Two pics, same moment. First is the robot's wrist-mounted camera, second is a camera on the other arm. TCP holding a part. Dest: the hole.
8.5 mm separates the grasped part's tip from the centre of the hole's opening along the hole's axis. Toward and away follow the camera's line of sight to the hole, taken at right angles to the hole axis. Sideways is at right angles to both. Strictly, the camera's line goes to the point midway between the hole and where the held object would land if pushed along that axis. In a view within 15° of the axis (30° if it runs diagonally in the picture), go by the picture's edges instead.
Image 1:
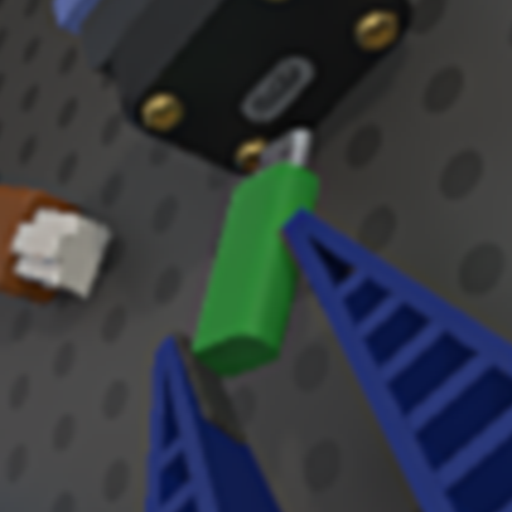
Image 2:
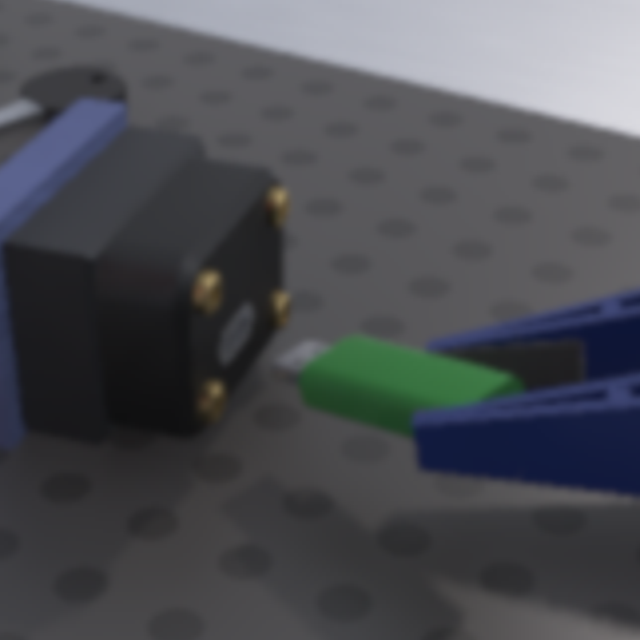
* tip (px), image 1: (287, 143)
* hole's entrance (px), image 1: (277, 89)
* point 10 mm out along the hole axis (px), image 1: (295, 136)
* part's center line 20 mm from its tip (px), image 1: (256, 268)
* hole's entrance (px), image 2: (236, 333)
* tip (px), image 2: (291, 359)
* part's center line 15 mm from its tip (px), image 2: (377, 383)
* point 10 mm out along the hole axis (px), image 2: (308, 346)
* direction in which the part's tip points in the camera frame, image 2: [-0.70, -0.21, 0.69]
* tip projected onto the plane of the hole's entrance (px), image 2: (230, 347)
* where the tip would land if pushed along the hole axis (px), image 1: (272, 104)

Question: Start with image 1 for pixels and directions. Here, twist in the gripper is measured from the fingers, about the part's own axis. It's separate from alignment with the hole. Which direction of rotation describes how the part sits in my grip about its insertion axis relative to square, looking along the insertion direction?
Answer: Counterclockwise

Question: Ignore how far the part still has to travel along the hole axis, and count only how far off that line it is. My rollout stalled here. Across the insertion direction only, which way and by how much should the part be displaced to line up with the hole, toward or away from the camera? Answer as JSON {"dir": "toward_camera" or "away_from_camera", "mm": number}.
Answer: {"dir": "toward_camera", "mm": 2.1}

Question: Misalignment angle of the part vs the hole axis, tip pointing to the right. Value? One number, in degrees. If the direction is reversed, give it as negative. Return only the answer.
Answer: +26

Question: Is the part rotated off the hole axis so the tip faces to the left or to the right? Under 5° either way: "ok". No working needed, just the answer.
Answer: right

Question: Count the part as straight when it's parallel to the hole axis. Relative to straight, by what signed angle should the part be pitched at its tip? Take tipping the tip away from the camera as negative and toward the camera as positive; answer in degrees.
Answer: -5°
